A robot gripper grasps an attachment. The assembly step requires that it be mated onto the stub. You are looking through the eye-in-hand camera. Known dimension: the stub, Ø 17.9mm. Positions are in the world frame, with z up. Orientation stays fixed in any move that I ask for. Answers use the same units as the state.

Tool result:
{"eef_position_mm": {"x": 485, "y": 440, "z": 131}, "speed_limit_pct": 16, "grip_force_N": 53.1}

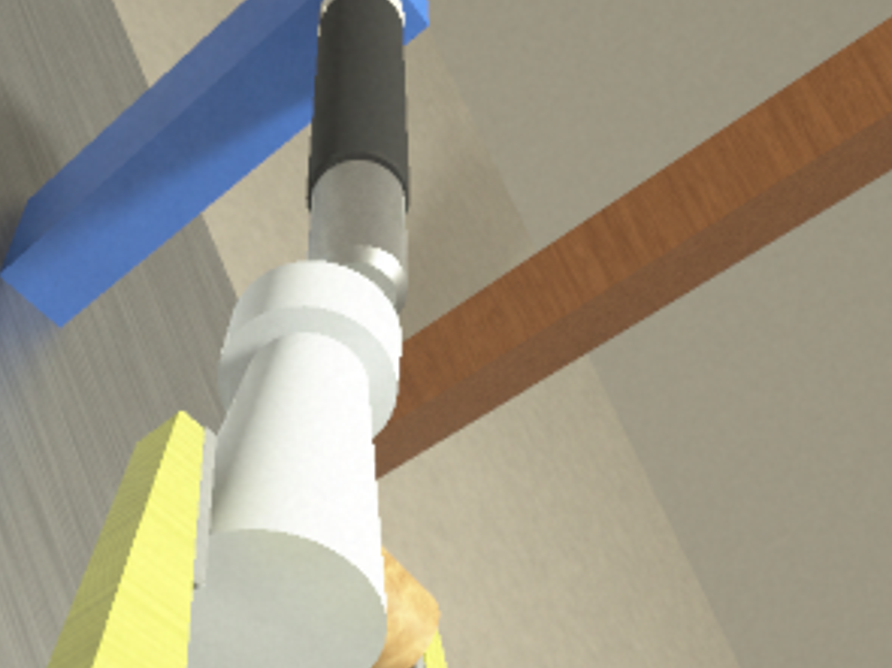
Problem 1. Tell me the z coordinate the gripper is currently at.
131
